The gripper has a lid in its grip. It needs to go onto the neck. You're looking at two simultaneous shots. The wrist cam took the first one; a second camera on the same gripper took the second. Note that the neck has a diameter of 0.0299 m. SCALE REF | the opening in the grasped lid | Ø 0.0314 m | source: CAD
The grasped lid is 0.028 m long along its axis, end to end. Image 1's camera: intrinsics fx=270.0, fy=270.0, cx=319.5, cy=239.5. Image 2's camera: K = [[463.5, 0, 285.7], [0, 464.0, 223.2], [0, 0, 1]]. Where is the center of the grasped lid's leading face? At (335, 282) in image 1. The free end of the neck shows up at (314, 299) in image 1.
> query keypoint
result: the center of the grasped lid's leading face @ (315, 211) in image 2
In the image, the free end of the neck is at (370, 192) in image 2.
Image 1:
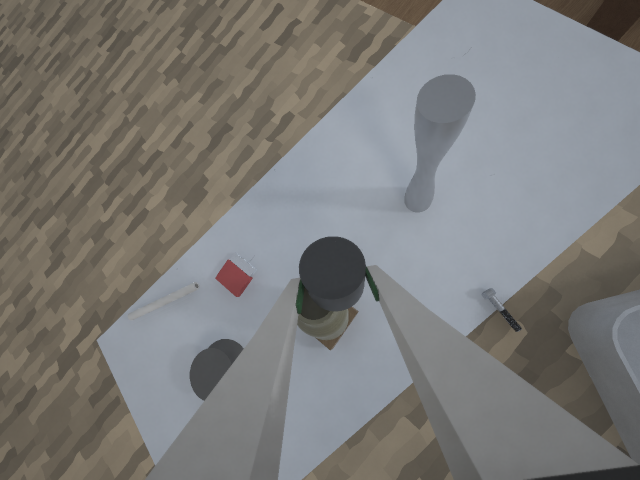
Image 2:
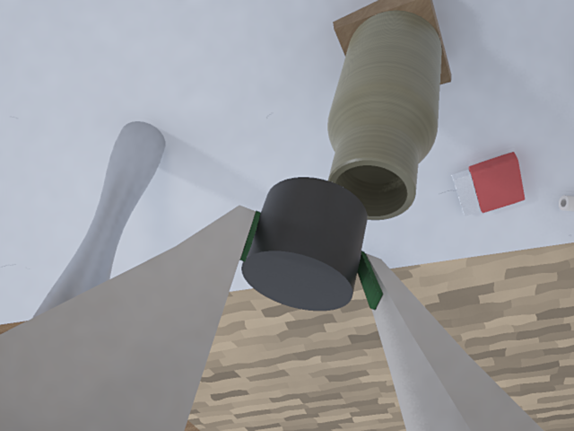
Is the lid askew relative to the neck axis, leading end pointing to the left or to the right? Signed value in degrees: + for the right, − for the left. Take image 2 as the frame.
1
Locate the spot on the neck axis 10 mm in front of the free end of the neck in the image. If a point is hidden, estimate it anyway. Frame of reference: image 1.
(311, 296)
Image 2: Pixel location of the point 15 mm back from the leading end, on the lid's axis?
(305, 248)
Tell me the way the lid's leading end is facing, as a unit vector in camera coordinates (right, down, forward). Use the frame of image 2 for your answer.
[0.25, -0.79, 0.56]
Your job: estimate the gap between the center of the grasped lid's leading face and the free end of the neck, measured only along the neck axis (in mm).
11.9
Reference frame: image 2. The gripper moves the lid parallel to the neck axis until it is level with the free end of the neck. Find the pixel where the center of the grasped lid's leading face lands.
(322, 186)
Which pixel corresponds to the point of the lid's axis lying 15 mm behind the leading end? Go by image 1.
(333, 274)
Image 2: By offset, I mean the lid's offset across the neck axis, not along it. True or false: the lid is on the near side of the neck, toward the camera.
False
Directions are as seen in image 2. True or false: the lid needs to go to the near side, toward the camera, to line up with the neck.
True
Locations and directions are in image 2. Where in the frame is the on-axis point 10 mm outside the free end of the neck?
(366, 214)
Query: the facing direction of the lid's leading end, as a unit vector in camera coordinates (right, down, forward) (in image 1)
[0.12, 0.44, 0.89]
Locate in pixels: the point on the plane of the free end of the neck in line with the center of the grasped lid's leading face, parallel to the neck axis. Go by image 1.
(336, 287)
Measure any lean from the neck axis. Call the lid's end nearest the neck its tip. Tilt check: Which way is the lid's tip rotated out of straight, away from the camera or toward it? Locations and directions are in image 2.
The tip is rotated 4° toward the camera.
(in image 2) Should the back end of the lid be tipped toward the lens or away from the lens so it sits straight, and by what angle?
Toward the lens, 4°
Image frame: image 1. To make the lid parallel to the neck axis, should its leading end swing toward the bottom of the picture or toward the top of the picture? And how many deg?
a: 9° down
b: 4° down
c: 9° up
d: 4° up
d
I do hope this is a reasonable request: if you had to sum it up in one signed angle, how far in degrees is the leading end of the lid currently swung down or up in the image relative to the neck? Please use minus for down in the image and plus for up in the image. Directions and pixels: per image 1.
-4°
